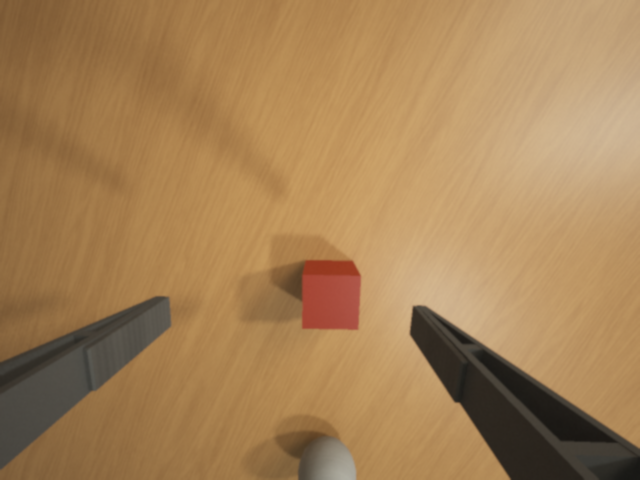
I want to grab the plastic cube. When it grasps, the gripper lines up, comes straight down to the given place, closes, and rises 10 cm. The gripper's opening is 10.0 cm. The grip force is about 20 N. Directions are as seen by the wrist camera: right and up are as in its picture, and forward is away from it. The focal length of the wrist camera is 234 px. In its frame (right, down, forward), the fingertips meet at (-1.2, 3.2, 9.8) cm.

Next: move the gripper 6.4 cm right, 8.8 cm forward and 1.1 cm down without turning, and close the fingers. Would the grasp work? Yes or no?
No

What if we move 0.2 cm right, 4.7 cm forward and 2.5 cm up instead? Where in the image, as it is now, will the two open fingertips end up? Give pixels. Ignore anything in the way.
(222, 248) and (384, 254)

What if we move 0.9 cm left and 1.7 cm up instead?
(149, 269) and (389, 278)

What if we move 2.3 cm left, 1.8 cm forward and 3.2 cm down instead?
(148, 365) and (350, 371)

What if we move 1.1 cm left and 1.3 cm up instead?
(145, 280) and (385, 289)

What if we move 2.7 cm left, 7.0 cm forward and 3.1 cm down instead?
(194, 325) and (334, 330)

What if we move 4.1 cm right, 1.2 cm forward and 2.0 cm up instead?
(275, 260) and (487, 268)
